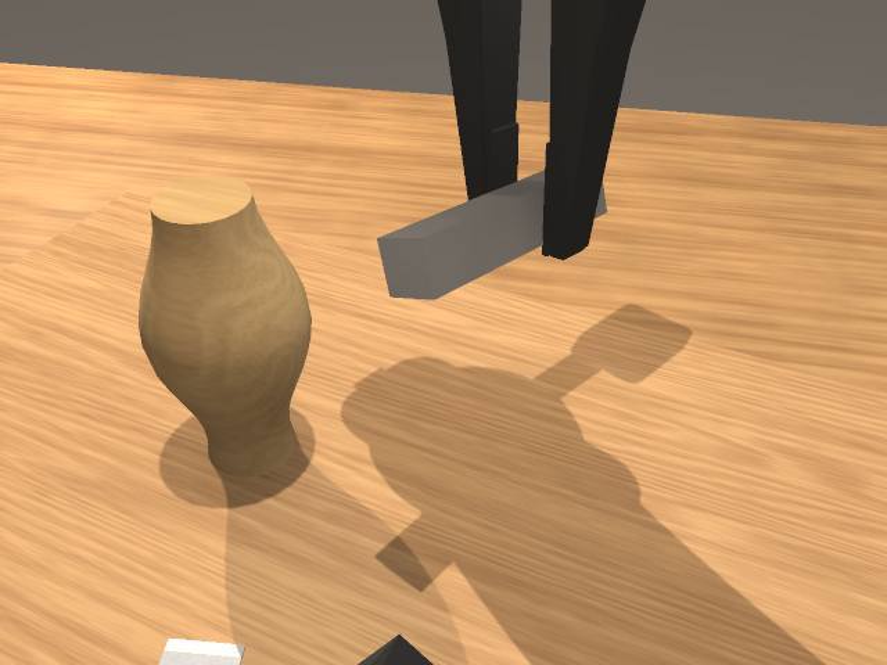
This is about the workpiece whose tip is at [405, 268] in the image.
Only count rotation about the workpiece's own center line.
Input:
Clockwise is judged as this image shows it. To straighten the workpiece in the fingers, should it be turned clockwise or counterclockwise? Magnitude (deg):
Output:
14° clockwise
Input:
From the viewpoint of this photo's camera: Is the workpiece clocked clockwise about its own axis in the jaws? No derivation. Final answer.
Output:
No
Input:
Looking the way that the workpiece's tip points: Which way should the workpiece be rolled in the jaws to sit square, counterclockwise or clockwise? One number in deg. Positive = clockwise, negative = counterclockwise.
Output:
-14
